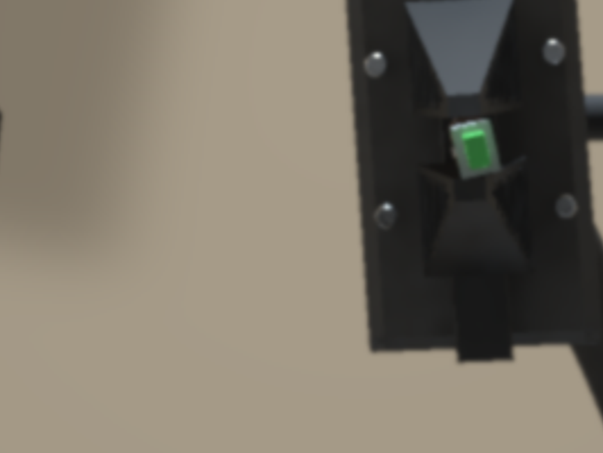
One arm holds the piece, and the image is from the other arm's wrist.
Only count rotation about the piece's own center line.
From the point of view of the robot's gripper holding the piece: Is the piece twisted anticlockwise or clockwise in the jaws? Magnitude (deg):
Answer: 9° clockwise
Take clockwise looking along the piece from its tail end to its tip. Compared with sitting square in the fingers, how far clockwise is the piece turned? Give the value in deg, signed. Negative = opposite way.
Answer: +9
